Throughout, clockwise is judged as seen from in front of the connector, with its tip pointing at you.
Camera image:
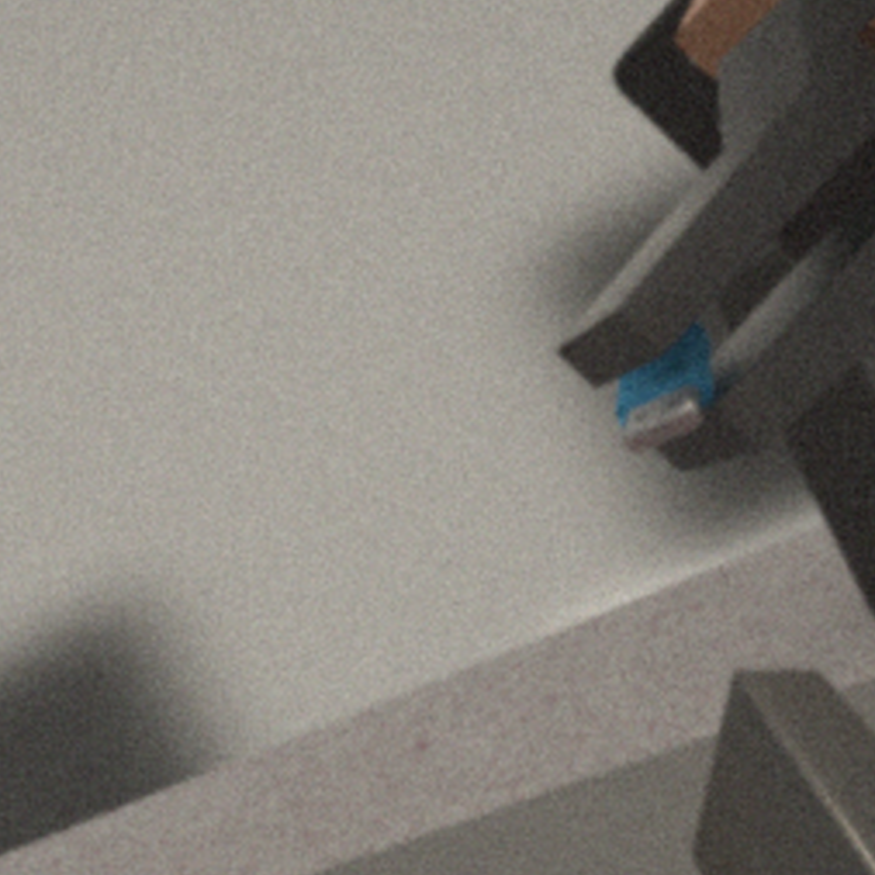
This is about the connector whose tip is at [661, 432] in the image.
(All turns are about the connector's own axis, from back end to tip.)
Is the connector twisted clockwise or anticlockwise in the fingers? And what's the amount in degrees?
Clockwise, 16.5°
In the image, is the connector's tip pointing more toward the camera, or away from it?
Toward
